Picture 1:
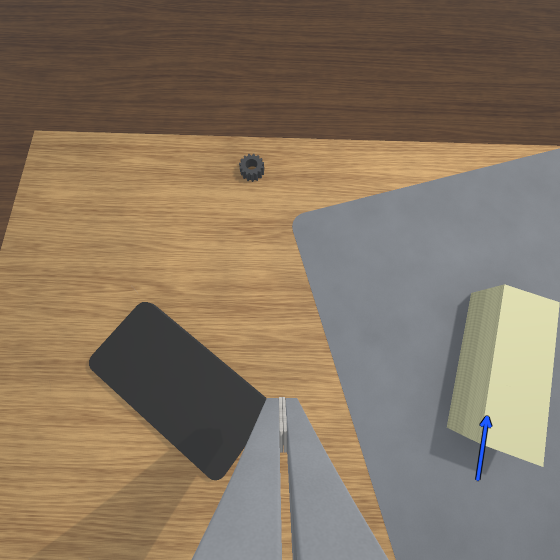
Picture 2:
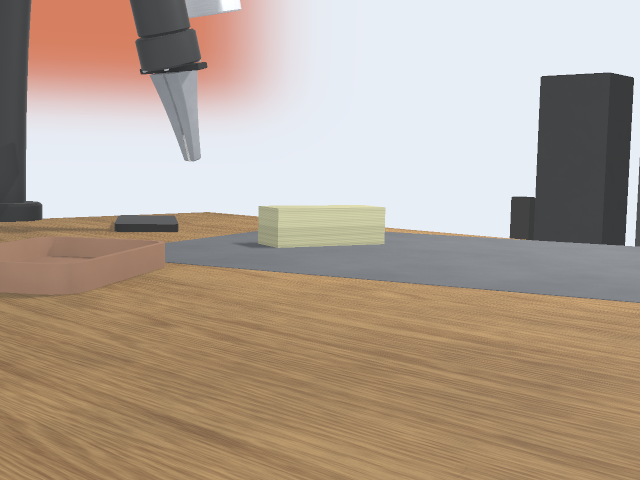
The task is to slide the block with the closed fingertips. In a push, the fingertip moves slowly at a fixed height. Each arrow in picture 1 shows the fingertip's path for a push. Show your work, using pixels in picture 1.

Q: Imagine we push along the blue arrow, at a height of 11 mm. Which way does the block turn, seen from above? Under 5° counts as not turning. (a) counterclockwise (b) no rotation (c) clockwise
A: Center of mass: [501, 366]
Path: [477, 479] to [487, 417]
The line of the push goes through the center of mass.
That leaves almost no lever to turn it.
Answer: b
